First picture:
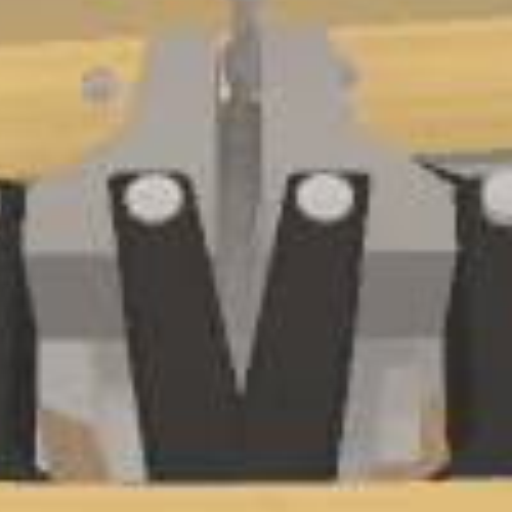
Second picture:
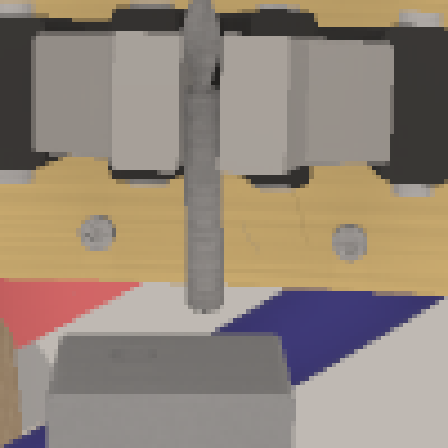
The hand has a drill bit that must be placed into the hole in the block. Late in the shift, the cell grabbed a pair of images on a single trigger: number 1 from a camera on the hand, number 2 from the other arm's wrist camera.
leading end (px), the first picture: (235, 291)
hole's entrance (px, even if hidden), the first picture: (301, 282)
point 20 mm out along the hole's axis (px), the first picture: (308, 143)
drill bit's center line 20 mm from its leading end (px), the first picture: (239, 130)
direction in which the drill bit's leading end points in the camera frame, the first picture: [-0.02, 0.83, 0.55]
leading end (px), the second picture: (205, 306)
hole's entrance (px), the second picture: (133, 354)
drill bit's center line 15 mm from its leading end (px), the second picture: (203, 166)
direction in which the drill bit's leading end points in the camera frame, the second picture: [0.03, 0.83, 0.55]
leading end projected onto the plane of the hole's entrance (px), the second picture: (205, 342)
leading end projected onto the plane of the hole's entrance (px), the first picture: (235, 316)

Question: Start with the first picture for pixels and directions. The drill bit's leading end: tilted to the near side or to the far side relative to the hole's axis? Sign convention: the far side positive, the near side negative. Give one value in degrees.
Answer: -7

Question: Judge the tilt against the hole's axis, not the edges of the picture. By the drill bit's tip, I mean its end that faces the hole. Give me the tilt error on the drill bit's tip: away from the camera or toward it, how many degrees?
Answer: Toward the camera, 7°

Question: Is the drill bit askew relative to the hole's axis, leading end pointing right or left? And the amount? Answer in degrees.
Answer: 1° left

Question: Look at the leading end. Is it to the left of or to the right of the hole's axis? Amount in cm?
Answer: 0.7 cm left

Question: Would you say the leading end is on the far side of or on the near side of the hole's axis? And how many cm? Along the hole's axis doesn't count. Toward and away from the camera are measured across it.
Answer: 0.5 cm to the near side

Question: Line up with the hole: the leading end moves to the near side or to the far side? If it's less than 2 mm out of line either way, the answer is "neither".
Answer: far side
